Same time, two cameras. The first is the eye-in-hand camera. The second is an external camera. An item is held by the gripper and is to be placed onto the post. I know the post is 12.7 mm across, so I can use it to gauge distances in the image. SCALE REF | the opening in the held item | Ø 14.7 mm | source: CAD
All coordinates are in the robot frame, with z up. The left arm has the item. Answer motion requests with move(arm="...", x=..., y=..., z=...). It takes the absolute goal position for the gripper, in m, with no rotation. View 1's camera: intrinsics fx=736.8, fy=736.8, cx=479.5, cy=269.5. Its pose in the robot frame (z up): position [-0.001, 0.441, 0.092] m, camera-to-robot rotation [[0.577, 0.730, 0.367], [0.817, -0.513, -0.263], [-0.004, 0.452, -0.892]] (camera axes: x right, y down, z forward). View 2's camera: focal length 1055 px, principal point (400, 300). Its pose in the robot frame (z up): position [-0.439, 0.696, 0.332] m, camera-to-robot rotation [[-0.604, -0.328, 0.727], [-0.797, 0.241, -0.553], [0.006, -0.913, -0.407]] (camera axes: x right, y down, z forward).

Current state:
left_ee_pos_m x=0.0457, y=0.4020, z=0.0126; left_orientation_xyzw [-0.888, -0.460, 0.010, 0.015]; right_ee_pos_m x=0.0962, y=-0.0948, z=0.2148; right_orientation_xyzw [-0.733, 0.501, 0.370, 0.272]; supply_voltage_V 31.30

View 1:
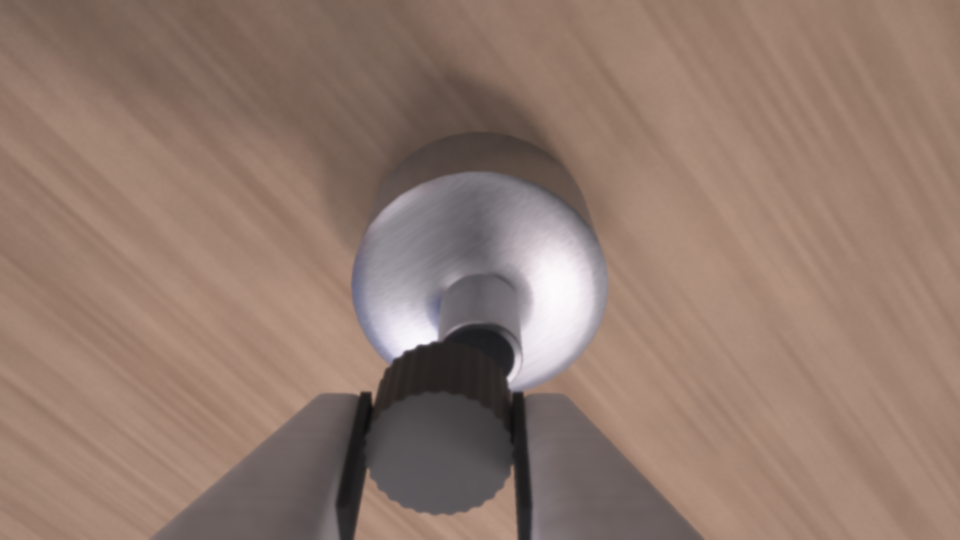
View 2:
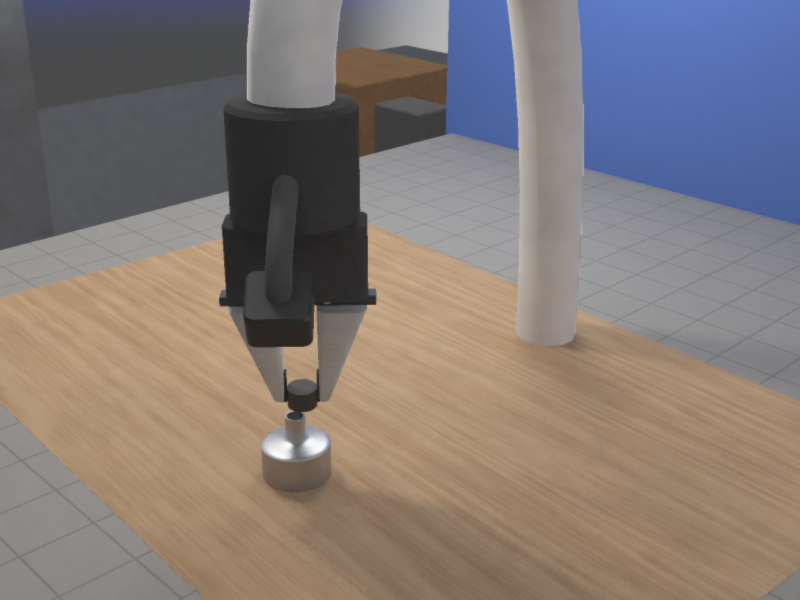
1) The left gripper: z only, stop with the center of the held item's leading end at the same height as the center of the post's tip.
move(arm="left", x=0.0457, y=0.4020, z=0.0060)
